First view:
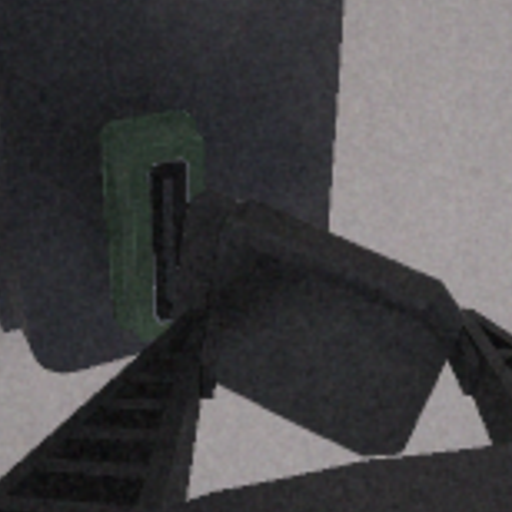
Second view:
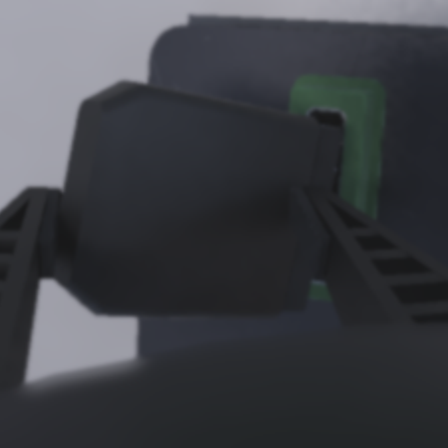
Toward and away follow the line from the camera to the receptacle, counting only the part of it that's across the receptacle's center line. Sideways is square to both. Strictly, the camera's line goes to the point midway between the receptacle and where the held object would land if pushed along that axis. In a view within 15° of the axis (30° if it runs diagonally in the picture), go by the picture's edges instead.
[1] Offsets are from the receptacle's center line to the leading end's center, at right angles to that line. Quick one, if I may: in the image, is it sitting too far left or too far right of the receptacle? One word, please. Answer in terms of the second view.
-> right
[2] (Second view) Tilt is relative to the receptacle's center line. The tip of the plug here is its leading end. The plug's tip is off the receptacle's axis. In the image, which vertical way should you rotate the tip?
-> Up
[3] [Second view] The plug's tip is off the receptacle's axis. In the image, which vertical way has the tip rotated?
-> Down
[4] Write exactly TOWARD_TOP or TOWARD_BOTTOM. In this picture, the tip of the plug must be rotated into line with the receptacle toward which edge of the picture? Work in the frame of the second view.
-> TOWARD_TOP
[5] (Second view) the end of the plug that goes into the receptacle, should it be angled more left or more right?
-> left
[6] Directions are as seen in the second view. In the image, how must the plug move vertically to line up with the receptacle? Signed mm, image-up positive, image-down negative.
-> +1.3 mm
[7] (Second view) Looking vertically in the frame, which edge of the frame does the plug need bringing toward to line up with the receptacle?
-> The top edge
